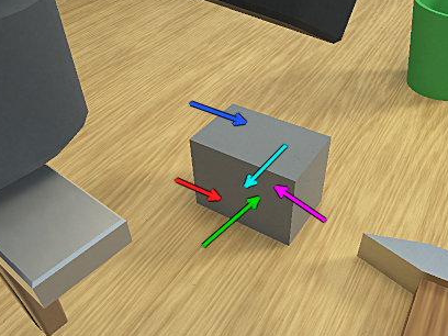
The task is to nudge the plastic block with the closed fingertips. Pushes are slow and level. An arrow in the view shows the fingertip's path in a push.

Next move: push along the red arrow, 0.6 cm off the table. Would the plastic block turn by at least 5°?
Yes
